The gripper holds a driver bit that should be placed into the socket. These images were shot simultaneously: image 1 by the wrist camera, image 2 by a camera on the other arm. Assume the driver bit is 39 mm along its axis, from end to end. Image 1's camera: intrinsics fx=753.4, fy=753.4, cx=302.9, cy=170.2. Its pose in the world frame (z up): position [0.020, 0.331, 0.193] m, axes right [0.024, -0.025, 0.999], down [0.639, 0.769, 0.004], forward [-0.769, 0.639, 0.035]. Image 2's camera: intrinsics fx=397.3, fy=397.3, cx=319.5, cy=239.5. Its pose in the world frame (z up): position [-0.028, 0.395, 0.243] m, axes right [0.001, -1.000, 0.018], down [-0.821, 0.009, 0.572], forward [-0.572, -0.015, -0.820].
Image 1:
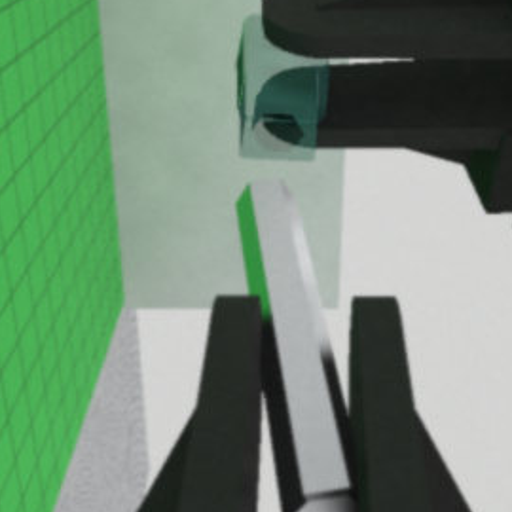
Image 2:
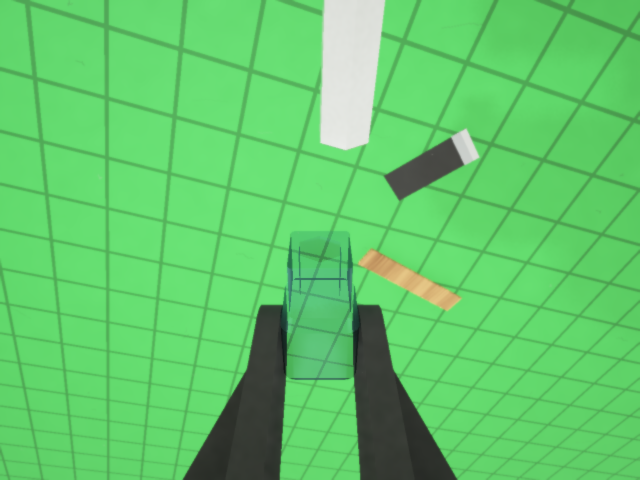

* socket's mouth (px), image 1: [277, 133]
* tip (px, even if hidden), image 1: [265, 197]
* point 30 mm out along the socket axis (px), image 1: [262, 298]
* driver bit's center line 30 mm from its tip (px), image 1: [307, 417]
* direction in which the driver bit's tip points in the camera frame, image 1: [-0.17, -0.62, 0.77]
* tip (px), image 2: [343, 139]
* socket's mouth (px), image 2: [320, 248]
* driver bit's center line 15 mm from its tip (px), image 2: [351, 14]
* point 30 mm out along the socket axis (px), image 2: [320, 31]
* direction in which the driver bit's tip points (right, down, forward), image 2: [-0.02, 0.73, 0.68]
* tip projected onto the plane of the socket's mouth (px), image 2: [339, 246]
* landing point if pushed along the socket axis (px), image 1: [273, 114]

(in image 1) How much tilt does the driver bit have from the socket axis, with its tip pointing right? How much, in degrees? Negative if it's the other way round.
-11

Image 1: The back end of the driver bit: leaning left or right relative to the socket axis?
right

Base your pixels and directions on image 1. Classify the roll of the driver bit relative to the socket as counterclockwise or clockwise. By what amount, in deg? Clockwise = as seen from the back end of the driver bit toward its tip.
counterclockwise, 3°

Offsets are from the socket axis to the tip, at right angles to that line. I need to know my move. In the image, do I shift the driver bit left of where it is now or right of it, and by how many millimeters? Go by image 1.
Right of it, 0.8 mm

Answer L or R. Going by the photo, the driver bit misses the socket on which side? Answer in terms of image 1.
L

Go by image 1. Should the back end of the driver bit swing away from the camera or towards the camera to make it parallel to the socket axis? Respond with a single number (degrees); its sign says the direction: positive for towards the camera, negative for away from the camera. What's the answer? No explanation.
-2

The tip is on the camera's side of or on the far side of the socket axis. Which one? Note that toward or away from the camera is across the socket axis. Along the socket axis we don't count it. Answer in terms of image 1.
camera's side

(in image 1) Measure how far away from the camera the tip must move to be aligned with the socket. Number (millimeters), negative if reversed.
3.1
